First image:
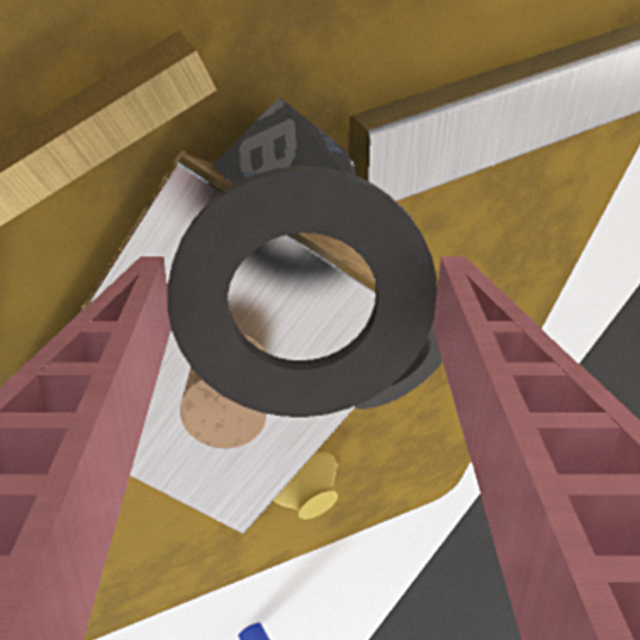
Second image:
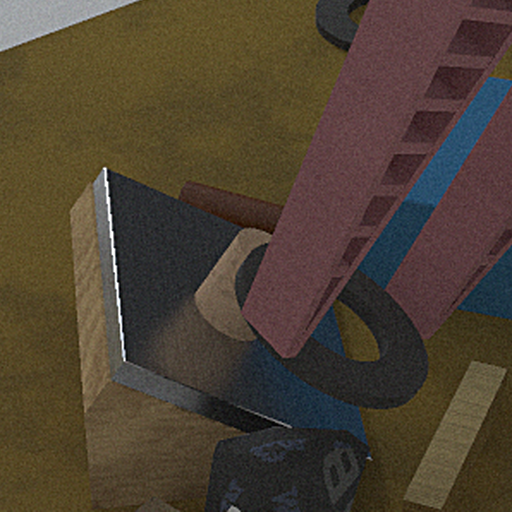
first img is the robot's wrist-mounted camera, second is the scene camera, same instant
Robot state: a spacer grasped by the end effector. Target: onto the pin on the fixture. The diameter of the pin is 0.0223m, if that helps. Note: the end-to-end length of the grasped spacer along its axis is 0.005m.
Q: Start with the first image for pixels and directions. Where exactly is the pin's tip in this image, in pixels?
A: (223, 413)

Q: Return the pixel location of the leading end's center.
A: (302, 295)

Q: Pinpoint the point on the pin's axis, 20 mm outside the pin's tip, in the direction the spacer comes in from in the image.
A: (215, 463)

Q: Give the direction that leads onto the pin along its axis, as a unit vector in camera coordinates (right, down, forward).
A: [-0.01, -0.45, 0.89]

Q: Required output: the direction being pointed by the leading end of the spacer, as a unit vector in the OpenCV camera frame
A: [-0.06, -0.44, 0.90]

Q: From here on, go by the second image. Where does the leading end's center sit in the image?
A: (328, 329)

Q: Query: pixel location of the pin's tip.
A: (270, 254)

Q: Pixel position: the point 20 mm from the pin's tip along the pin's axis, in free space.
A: (308, 203)

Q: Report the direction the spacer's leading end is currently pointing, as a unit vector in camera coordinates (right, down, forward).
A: [-0.52, 0.76, 0.39]

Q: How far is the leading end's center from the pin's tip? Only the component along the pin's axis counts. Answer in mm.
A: 10.0 mm

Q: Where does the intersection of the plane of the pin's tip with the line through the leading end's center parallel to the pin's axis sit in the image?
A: (308, 355)

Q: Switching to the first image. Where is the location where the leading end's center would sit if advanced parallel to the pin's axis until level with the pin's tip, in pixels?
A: (301, 277)

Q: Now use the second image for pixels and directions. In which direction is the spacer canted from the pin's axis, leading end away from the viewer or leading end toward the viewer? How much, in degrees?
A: 3° away

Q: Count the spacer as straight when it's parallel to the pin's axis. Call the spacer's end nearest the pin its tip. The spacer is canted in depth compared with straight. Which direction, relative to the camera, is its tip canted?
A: Away from the camera

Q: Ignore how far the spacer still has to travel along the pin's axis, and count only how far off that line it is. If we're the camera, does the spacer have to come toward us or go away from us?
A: away from us
